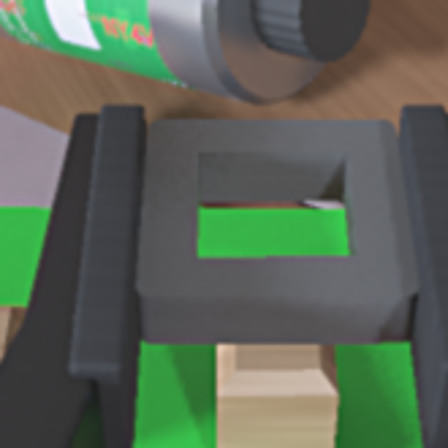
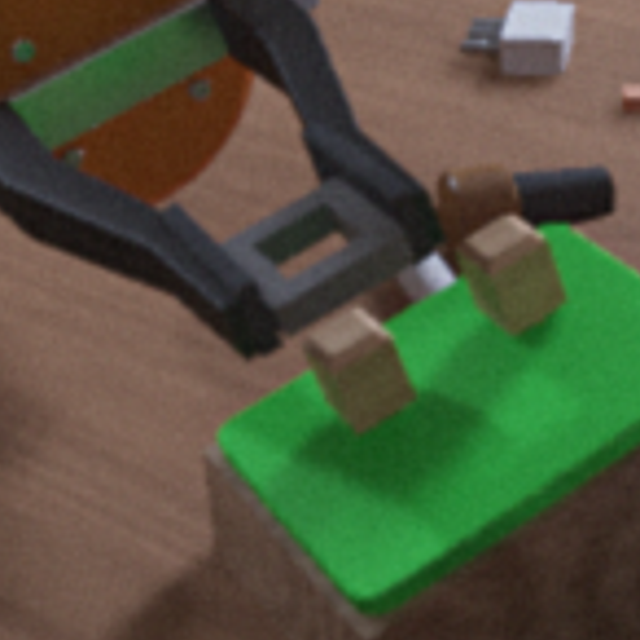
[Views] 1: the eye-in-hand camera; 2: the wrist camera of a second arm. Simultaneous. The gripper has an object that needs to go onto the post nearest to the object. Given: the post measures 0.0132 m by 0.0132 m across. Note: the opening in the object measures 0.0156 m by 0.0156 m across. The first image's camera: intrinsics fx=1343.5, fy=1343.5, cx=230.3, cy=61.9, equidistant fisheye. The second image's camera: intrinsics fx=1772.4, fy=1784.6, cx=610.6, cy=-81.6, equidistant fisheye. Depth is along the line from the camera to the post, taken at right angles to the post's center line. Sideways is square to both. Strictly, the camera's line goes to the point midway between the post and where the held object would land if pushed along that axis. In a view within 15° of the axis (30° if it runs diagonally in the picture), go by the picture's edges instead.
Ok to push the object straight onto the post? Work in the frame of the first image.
Yes. It's lined up and straight, so guide it straight on.

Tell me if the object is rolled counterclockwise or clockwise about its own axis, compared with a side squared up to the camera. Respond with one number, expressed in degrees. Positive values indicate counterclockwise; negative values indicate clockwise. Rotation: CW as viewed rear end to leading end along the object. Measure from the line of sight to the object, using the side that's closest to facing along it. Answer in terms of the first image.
+3

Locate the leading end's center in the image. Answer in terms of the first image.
(273, 251)

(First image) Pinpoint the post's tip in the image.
(276, 338)

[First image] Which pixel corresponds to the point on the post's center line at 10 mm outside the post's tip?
(279, 275)

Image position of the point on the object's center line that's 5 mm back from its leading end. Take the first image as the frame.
(274, 216)

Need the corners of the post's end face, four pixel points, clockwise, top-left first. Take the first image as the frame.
(235, 309), (316, 308), (320, 369), (235, 370)

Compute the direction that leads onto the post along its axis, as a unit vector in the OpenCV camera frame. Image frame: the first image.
[0.00, 0.81, 0.59]

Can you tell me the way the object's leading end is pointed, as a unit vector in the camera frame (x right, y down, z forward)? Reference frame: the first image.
[0.00, 0.81, 0.59]

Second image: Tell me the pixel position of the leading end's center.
(319, 271)

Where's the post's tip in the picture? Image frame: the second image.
(342, 332)

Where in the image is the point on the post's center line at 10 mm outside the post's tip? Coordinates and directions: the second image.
(324, 290)

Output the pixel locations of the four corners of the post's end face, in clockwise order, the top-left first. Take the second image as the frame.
(310, 335), (351, 309), (375, 330), (332, 356)

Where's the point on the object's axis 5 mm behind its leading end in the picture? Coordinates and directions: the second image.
(310, 248)

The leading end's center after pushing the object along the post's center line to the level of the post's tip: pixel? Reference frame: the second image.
(344, 330)

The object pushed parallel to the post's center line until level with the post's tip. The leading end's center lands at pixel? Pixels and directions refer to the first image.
(270, 341)
